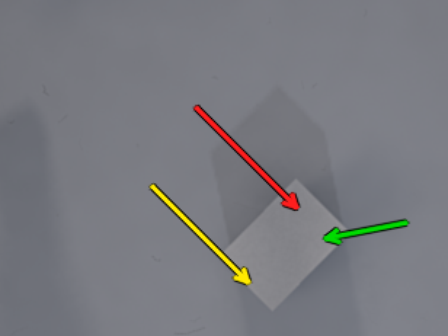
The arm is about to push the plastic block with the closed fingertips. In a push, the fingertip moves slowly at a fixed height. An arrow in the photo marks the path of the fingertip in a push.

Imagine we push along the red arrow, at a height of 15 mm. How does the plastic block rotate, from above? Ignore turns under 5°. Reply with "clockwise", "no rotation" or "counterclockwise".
clockwise
